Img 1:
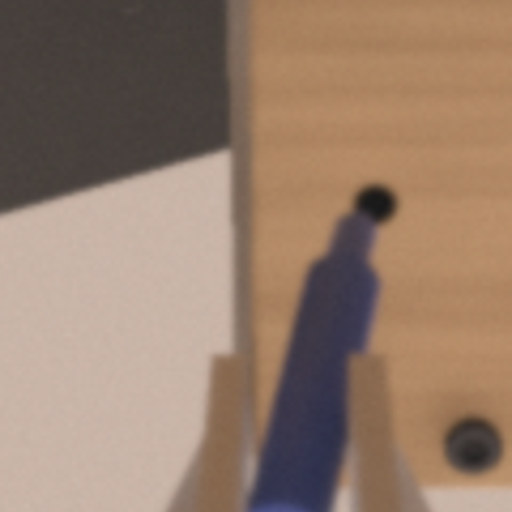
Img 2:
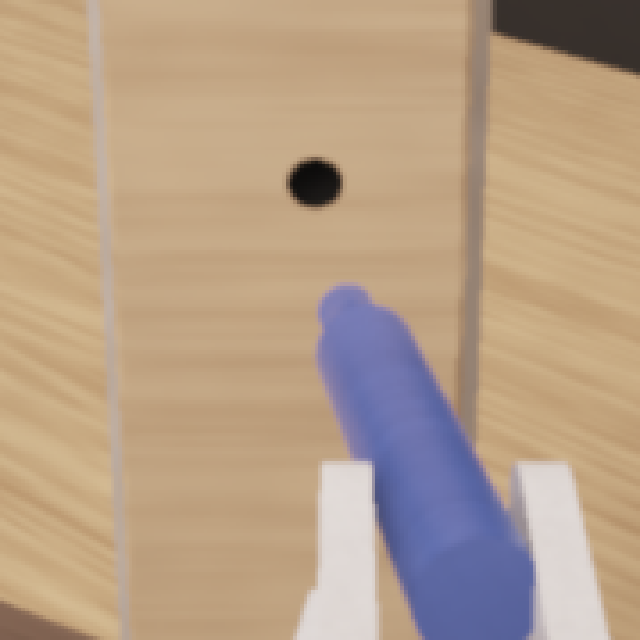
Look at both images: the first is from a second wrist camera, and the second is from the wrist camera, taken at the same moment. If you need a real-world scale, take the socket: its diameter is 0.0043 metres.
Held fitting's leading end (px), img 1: [355, 226]
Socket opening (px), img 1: [375, 204]
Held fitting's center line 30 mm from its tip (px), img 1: [301, 460]
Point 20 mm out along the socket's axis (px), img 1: [383, 304]
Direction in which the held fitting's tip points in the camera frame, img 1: [0.16, -0.60, 0.79]
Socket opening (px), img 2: [314, 183]
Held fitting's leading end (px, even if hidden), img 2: [344, 306]
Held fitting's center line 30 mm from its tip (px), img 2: [440, 517]
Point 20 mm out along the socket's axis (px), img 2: [312, 337]
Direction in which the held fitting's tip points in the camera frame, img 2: [-0.16, -0.16, 0.97]
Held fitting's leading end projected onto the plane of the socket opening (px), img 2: [343, 221]
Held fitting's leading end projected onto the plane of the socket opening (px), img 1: [352, 172]
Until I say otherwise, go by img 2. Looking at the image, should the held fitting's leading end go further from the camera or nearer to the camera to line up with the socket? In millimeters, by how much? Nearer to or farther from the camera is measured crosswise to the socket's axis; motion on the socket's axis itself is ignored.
Nearer, 3.2 mm
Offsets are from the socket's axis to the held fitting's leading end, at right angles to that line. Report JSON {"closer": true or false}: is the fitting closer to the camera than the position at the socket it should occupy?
{"closer": false}
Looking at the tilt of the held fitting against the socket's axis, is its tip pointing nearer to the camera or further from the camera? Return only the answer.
Further
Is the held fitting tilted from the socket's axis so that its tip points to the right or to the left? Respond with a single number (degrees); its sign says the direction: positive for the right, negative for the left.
-9.1
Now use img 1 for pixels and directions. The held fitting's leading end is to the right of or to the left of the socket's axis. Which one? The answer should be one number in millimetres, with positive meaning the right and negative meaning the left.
-1.8
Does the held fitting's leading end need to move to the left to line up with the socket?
No
